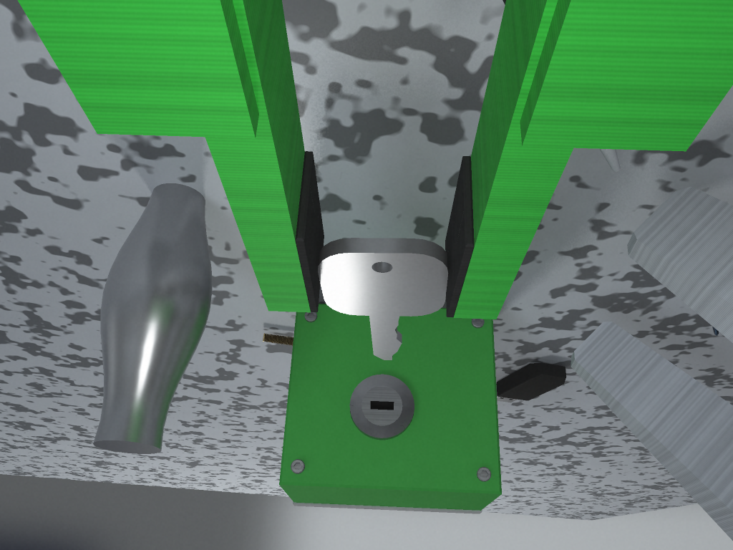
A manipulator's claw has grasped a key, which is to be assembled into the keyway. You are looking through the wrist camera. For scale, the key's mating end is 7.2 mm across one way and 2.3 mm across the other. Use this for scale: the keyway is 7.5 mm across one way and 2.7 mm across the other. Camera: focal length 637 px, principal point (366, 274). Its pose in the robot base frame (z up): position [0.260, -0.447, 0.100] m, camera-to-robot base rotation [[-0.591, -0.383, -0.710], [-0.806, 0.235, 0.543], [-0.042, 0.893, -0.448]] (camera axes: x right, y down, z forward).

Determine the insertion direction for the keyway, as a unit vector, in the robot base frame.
[-0.81, 0.58, 0.00]
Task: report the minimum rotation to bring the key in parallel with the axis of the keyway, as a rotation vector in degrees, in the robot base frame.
[-2, -3, -3]
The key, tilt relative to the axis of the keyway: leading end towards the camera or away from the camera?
towards
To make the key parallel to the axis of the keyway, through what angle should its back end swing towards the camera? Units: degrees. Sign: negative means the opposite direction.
4.1
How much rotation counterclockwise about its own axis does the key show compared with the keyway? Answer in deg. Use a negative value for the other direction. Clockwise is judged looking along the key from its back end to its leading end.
-0.1
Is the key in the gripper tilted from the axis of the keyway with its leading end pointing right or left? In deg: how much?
2.9° right
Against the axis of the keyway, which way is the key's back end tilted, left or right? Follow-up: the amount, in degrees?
2.9° left
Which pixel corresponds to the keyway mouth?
(382, 405)
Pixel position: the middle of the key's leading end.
(388, 355)
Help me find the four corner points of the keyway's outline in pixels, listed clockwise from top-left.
(370, 400), (393, 401), (393, 410), (370, 409)
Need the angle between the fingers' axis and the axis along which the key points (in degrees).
5.0
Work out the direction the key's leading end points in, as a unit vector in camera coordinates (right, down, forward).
[0.05, 0.51, 0.86]
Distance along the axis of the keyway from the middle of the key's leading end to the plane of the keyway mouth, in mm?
48.0 mm
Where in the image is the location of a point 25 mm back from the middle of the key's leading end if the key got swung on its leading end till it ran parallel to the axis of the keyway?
(390, 317)
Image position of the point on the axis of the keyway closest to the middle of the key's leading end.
(384, 355)
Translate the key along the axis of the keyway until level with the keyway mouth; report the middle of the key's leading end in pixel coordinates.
(384, 405)
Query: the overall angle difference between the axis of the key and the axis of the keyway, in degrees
5.0
